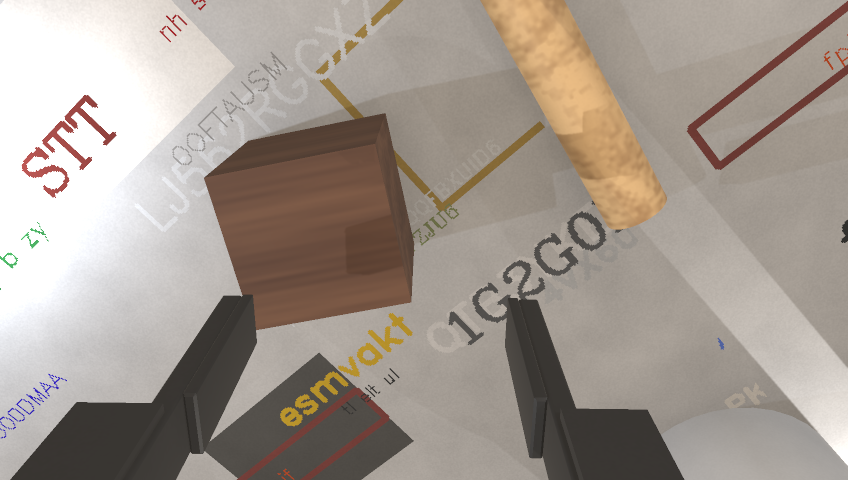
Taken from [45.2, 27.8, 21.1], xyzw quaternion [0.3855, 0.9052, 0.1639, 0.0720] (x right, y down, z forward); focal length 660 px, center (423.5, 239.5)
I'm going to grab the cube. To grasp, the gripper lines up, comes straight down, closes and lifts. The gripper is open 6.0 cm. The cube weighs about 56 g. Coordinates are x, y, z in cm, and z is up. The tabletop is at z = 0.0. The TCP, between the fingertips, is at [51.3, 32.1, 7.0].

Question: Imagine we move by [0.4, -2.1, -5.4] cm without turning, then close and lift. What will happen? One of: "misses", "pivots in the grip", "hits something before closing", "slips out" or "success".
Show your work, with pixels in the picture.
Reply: Open fingertips: [235, 203] and [428, 205]
Their height above the table: 1.5 cm
Way in: clear.
The fingers overlap it by 3.0 cm from their tips.
Width at the pads: 4.8 cm
Once gripped, the pads press on it about 10° from head-on.
Weight: about 56 g
Center of mass: [323, 215], 0.2 cm horizontally from the middle of where it's gripped
The pads can hold that.
Answer: success

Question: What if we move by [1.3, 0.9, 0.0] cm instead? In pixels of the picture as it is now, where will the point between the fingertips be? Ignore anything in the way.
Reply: [373, 375]

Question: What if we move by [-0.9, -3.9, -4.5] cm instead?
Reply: [312, 141]
